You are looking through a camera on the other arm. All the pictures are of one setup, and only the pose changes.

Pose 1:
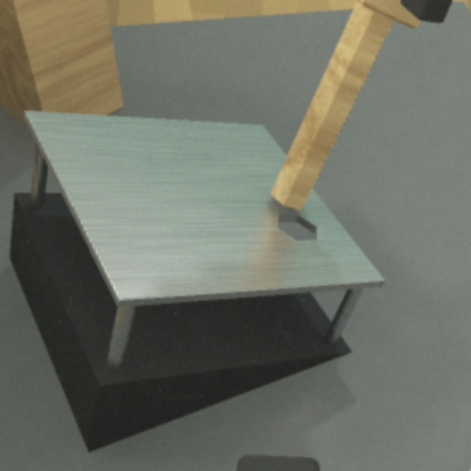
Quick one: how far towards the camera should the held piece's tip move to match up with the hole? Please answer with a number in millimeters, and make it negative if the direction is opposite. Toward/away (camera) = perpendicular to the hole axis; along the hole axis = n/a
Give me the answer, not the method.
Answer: +11.7
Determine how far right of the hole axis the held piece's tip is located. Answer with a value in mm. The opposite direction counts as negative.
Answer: -6.8
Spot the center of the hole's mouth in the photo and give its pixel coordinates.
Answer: (297, 227)
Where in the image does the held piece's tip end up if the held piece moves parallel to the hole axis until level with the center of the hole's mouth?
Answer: (285, 204)

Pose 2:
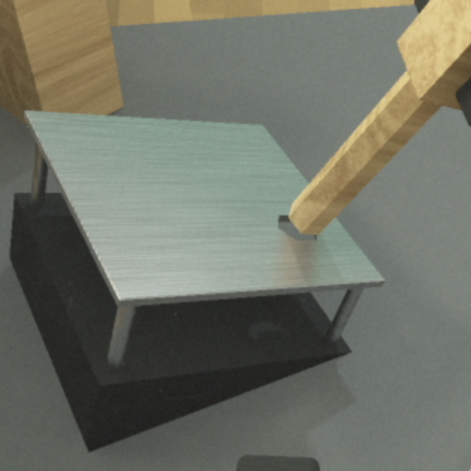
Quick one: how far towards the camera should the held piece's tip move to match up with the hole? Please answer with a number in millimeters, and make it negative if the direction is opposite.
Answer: +1.4
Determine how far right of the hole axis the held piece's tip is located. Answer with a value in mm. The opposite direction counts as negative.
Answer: +1.1
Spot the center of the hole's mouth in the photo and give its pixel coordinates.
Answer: (297, 227)
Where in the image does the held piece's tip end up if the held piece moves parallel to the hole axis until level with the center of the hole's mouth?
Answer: (301, 226)

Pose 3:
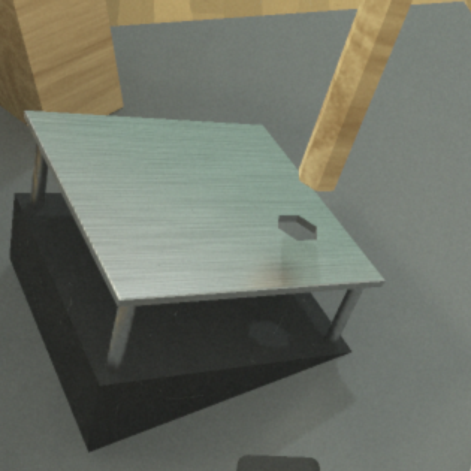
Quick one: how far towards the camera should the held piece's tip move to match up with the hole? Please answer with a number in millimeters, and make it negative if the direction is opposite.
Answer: 0.0
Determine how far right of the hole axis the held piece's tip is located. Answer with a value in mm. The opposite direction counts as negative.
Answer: 0.0
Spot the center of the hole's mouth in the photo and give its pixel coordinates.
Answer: (297, 227)
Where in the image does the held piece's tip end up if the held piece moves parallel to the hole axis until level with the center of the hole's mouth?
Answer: (297, 227)

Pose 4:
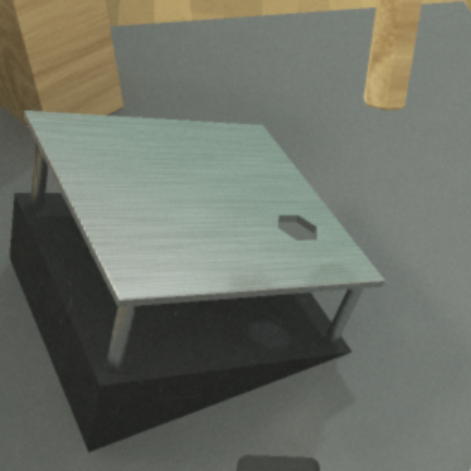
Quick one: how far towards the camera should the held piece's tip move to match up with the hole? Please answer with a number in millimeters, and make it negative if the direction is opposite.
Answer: +9.8
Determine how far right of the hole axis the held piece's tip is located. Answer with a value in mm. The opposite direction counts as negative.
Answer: +10.7
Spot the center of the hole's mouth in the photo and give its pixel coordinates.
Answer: (297, 227)
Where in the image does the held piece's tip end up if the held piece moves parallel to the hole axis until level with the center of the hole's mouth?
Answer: (331, 226)

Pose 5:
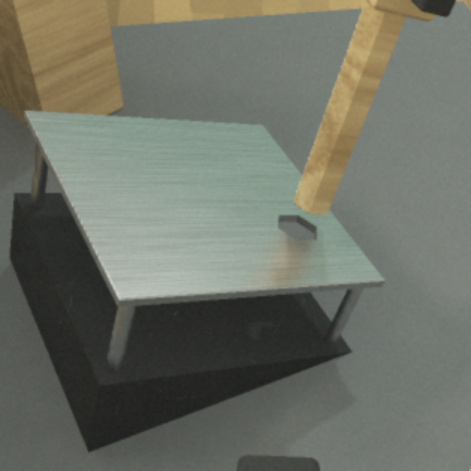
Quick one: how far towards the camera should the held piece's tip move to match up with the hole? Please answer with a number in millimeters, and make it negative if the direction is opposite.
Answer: +4.9
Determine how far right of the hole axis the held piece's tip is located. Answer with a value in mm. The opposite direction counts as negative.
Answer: +1.3
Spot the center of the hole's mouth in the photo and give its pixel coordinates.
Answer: (297, 227)
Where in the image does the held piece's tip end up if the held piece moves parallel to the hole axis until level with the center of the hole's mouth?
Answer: (304, 222)
